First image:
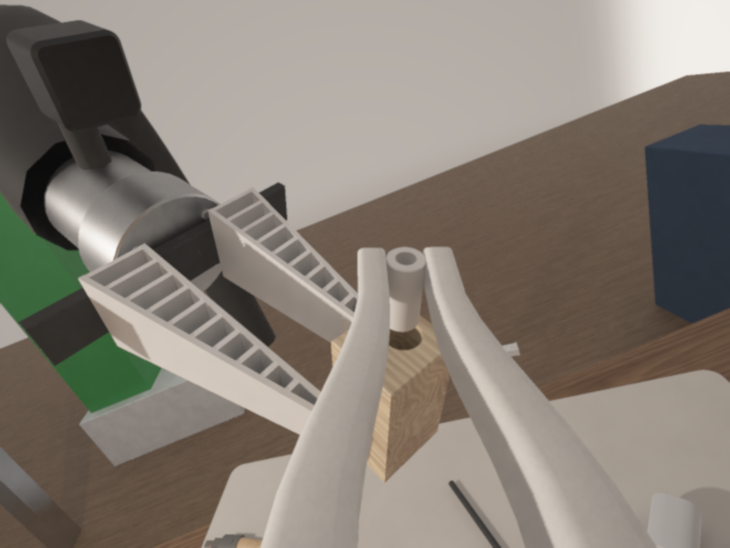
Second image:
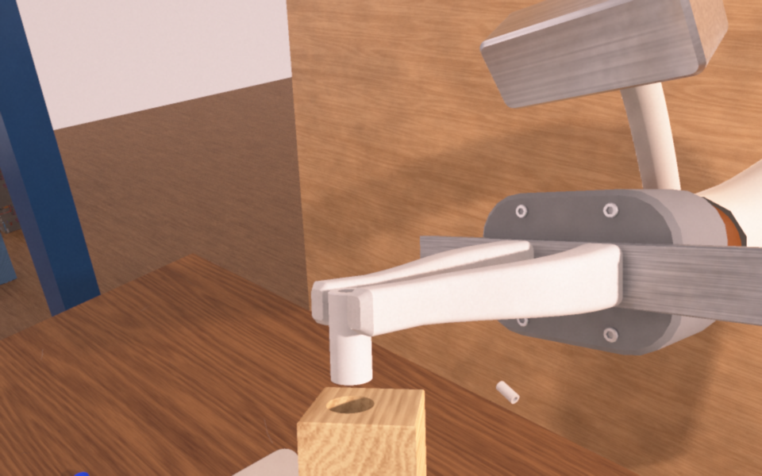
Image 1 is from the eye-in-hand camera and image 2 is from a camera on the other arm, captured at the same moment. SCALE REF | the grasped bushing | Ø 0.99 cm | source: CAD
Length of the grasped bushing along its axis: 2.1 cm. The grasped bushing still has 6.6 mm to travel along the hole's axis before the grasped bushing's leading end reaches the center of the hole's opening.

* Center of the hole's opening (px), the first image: (402, 334)
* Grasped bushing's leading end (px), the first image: (400, 318)
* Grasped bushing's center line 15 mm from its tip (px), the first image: (404, 277)
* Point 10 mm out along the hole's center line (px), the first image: (404, 309)
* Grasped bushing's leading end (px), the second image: (351, 378)
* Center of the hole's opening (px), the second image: (350, 404)
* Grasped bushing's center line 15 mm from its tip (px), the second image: (349, 316)
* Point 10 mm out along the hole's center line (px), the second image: (349, 363)
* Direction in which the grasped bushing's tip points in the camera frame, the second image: [0.03, 1.00, 0.06]
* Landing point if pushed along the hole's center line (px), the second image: (352, 405)
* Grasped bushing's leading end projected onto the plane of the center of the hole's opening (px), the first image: (399, 334)
